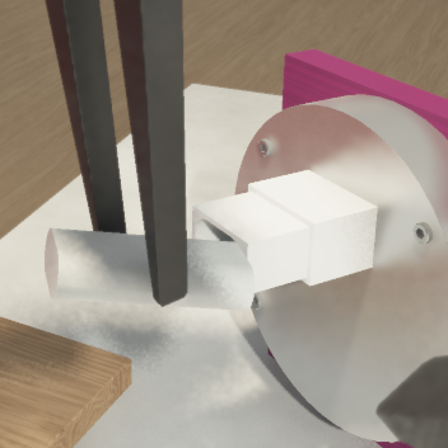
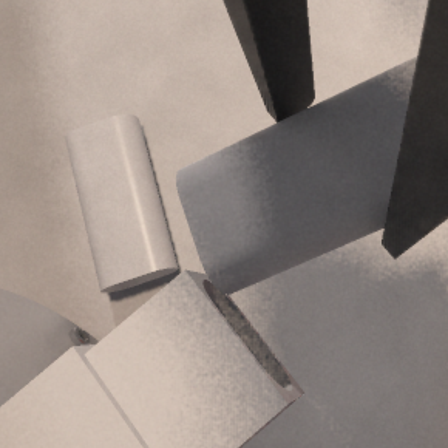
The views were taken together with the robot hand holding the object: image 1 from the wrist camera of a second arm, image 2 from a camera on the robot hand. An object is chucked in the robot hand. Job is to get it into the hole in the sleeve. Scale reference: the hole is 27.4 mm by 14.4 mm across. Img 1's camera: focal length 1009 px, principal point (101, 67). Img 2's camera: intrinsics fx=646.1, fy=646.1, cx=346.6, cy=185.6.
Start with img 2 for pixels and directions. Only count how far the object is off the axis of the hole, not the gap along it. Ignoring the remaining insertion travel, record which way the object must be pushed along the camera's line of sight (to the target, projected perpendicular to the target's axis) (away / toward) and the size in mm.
Toward, 2.5 mm
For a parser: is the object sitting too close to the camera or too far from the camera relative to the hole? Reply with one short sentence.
It is too far from the camera.
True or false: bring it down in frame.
True
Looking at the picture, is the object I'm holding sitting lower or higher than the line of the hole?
higher
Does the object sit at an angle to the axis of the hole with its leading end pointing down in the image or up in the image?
Up
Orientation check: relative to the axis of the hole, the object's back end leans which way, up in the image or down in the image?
Down
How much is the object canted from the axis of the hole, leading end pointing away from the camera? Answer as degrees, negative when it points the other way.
14
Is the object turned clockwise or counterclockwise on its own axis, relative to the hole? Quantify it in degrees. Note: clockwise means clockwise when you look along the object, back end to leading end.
Clockwise, 1 deg
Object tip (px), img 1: (239, 275)
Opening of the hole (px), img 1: (218, 249)
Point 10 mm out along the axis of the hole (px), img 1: (191, 256)
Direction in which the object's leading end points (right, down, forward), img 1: [0.97, 0.11, 0.20]
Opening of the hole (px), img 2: (247, 333)
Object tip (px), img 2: (206, 230)
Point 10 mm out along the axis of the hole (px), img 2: (287, 300)
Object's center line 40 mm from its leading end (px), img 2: (390, 147)
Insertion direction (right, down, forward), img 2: [-0.76, 0.65, -0.06]
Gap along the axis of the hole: 6.5 mm
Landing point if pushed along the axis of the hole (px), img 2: (181, 251)
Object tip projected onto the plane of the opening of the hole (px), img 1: (257, 270)
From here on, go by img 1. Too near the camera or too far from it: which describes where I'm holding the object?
Too near the camera.
